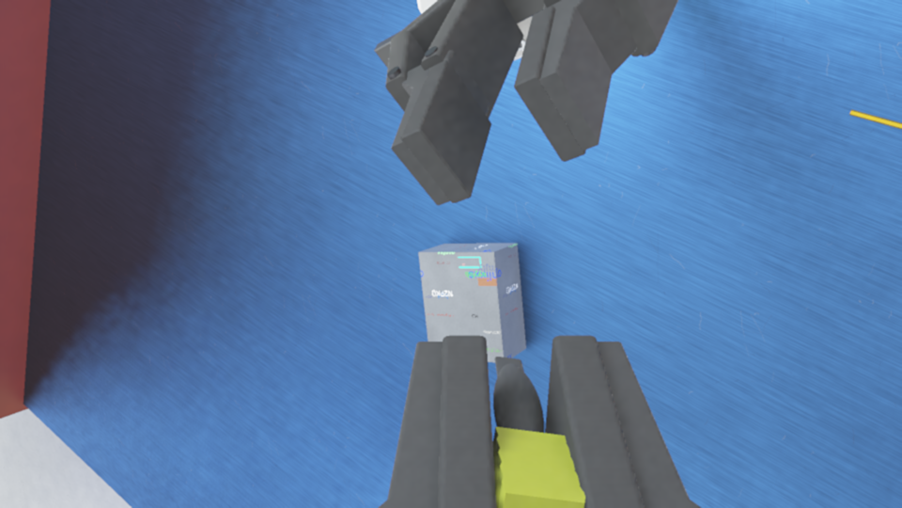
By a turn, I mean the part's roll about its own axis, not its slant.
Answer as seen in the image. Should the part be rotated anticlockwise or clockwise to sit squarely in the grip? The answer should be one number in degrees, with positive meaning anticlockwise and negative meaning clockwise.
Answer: 8

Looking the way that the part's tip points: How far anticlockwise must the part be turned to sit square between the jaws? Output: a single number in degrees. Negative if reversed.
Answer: 8

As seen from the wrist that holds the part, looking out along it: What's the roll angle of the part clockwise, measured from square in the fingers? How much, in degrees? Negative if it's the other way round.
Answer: 8
